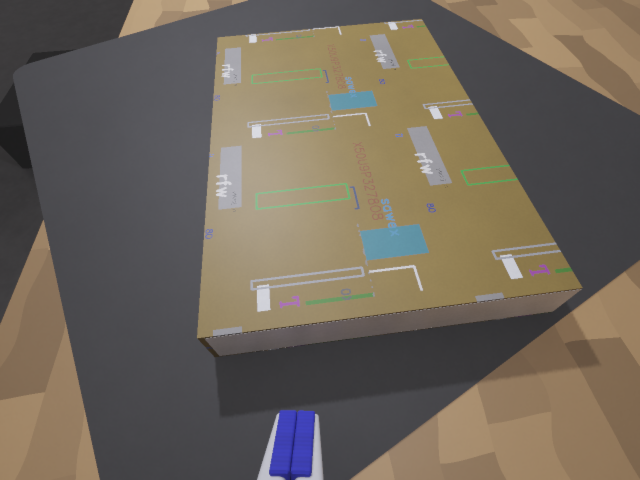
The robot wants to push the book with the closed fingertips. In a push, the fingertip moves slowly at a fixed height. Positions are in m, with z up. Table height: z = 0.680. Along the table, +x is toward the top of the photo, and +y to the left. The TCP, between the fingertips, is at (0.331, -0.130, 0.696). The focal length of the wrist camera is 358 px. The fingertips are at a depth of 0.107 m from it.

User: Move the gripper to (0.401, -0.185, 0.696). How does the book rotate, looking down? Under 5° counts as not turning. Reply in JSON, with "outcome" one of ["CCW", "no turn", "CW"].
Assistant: {"outcome": "CCW"}
